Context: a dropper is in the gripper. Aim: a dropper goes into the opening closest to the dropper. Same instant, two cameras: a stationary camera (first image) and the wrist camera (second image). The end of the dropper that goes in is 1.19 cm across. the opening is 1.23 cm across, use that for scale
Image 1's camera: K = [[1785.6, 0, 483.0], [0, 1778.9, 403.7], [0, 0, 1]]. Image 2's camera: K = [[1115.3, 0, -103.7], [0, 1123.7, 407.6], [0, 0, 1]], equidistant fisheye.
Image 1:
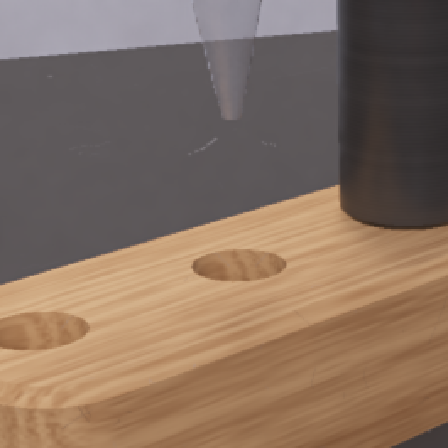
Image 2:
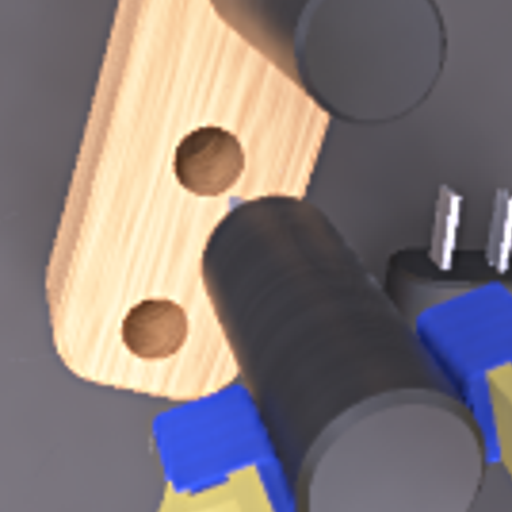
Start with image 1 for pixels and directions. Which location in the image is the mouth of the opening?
[239, 265]
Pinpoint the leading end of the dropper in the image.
[231, 117]
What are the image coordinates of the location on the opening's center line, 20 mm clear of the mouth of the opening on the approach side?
[233, 115]
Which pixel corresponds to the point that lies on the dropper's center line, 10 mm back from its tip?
[228, 38]
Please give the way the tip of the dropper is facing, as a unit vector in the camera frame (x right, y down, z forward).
[-0.01, 0.91, 0.41]
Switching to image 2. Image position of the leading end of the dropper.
[234, 202]
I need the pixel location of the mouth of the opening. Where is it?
[209, 161]
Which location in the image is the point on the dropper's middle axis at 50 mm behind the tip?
[327, 359]
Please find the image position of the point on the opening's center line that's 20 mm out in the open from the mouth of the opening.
[235, 202]
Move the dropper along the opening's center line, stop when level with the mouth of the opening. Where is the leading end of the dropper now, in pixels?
[208, 162]
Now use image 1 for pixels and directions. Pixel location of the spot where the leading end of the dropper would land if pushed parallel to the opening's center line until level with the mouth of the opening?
[237, 265]
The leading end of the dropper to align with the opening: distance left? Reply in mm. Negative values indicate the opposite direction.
0
